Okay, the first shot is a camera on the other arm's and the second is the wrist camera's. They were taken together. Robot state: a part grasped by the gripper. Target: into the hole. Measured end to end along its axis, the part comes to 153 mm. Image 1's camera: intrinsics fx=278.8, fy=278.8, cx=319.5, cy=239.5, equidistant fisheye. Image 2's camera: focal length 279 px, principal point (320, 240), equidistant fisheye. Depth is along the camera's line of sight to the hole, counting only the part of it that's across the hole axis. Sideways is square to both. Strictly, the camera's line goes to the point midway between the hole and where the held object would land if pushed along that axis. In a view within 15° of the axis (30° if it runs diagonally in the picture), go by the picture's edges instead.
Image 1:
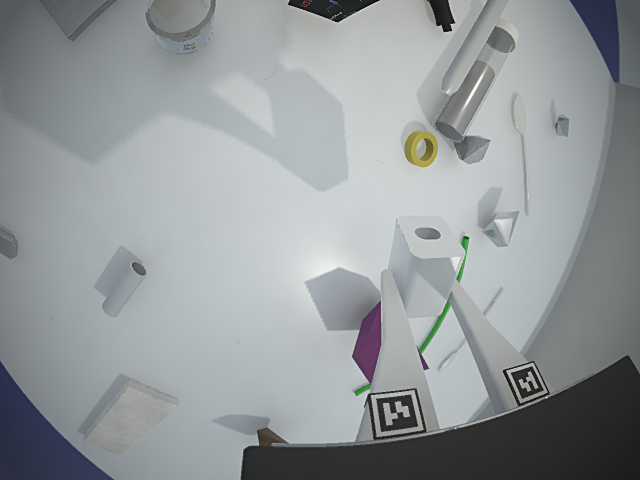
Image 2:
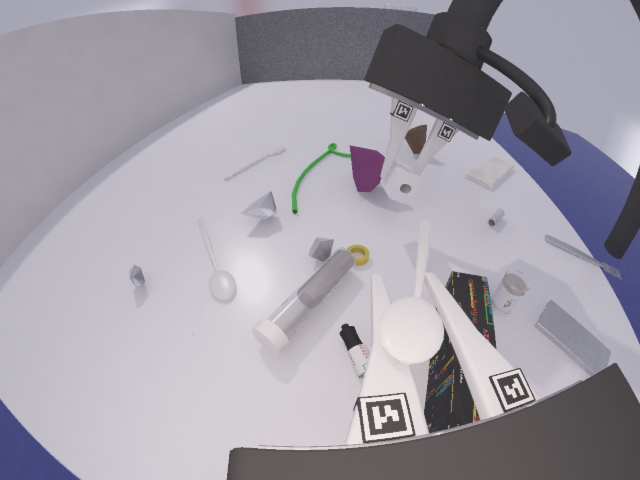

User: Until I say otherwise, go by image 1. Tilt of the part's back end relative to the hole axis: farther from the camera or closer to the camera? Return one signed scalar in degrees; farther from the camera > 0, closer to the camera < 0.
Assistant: 12
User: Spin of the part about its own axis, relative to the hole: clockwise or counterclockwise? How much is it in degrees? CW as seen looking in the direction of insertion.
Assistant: 17° counterclockwise
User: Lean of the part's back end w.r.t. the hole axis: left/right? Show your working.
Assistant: Leading end at (445, 92)
30 mm back along its center line: (479, 33)
If it were straight, that would be at (450, 18)
The difference has a component of 31.0 px right
At about 2.63 px/mm, that's 31.0 / 2.63 = 11.8 mm
Its back end leans asin(11.8 / 30) = 23° that way, so its leading end points left
=> right
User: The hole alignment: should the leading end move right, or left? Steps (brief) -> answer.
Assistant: Leading end at (445, 92), hole at (427, 233)
Gap along the axis ≈ 61.4 mm
Pushed straight in, it lands at (423, 227)
Its miss has a component of 6.0 px left
Scale that way ≈ 2.13 px/mm
Offset = 6.0 / 2.13 = 2.8 mm
=> right
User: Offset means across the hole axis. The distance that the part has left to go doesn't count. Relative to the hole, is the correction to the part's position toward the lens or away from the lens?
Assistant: Toward the lens
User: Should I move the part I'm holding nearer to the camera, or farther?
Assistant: I should move it nearer.
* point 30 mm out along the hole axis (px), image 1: (441, 171)
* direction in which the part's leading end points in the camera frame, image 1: [-0.43, 0.74, 0.51]
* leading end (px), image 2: (426, 222)
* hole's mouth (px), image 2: (405, 188)
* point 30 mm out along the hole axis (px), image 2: (415, 201)
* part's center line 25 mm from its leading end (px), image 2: (425, 233)
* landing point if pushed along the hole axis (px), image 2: (404, 193)
